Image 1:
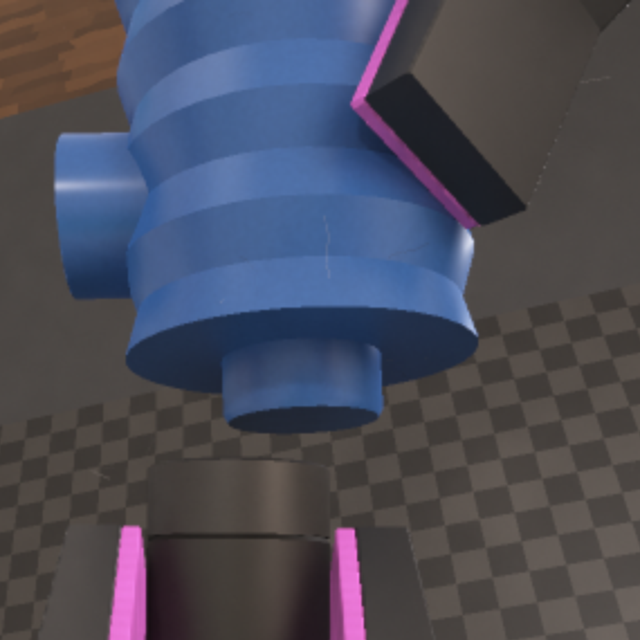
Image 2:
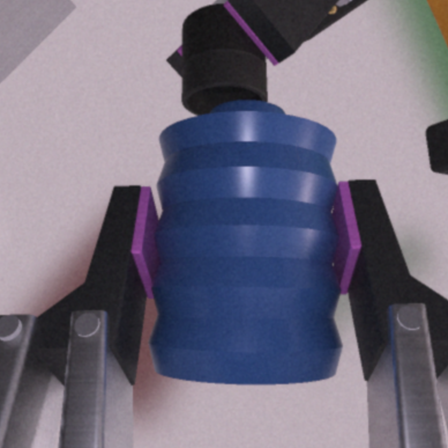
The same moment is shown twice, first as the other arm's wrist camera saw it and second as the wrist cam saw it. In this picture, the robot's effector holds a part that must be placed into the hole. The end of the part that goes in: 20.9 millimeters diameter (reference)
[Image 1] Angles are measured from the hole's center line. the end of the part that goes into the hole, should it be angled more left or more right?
left
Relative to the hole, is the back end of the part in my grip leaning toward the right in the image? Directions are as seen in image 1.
No
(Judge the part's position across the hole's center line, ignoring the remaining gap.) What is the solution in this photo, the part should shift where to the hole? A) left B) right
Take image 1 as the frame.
A
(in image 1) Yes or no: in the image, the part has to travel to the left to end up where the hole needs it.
Yes
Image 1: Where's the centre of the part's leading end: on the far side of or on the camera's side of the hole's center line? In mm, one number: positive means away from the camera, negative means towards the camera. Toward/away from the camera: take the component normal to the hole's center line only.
-1.4
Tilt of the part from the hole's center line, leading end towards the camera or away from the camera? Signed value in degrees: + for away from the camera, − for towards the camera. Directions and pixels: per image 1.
-1
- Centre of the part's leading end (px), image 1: [303, 421]
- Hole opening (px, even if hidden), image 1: [239, 468]
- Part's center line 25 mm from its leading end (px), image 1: [295, 234]
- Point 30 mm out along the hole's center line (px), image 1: [240, 245]
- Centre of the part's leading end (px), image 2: [247, 115]
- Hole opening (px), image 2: [224, 103]
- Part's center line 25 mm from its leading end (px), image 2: [246, 207]
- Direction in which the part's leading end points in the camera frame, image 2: [0.02, -0.98, 0.22]
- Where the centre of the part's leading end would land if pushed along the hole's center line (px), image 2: [247, 93]
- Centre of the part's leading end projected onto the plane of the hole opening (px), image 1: [303, 467]
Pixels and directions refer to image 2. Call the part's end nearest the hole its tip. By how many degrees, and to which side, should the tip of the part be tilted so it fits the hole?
2° to the left
